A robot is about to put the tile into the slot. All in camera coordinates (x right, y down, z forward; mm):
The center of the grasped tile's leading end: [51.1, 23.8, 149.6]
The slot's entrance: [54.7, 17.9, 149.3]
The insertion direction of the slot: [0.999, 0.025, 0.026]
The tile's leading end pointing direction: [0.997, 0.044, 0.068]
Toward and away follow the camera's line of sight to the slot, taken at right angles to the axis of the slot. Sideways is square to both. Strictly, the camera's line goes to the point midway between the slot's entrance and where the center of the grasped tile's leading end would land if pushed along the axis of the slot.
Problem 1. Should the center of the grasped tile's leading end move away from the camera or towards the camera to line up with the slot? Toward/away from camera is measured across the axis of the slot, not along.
towards

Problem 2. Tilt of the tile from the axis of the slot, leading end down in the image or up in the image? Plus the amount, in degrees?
1° down

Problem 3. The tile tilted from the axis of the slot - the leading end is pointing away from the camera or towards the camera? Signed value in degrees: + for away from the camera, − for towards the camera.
3

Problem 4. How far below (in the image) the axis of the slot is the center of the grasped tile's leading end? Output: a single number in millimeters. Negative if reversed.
5.8
